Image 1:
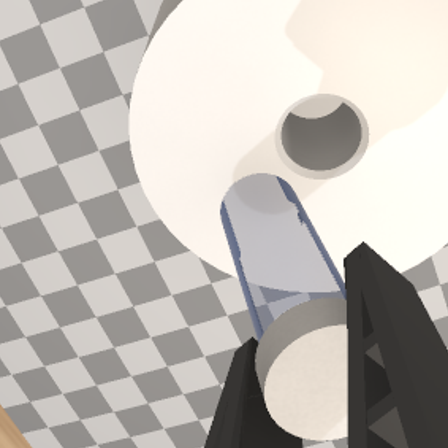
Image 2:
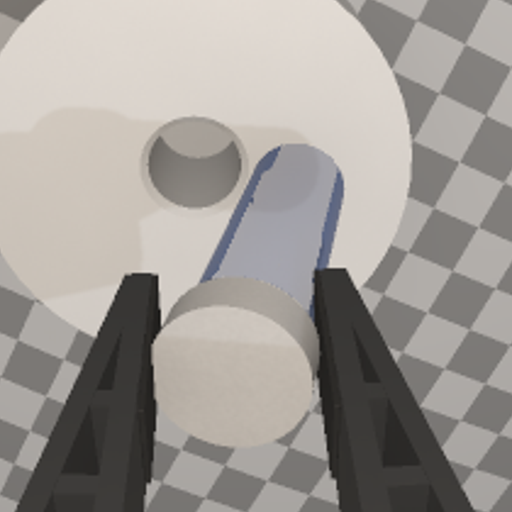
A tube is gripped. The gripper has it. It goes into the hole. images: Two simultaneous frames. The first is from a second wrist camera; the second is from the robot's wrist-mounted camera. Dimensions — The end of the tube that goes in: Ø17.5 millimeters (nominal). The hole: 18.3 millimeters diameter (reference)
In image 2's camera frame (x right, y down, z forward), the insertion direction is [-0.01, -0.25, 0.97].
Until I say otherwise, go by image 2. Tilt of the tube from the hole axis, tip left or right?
right
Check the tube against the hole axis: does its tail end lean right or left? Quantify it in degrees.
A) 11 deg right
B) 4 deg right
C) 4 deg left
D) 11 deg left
D
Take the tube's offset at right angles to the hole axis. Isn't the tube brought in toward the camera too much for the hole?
No
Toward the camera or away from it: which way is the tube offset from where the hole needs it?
Away
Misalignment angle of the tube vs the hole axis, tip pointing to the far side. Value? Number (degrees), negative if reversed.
1
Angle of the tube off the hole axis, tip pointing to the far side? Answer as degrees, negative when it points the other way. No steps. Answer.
1
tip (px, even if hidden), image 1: (258, 208)
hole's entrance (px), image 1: (322, 137)
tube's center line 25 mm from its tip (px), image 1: (279, 258)
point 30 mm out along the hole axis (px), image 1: (334, 205)
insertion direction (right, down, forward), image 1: [-0.07, -0.41, 0.91]
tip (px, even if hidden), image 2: (298, 185)
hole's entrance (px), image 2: (194, 168)
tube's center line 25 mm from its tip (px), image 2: (279, 239)
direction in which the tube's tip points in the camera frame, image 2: [0.19, -0.24, 0.95]
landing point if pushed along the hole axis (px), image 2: (295, 170)
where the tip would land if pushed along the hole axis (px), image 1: (258, 191)
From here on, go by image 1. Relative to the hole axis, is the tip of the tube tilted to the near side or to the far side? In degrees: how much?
far side, 7 deg
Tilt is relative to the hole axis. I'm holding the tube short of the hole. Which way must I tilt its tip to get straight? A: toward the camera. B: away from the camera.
A
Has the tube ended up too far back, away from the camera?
Yes
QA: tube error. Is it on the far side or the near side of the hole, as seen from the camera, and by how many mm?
Far side, 12.0 mm
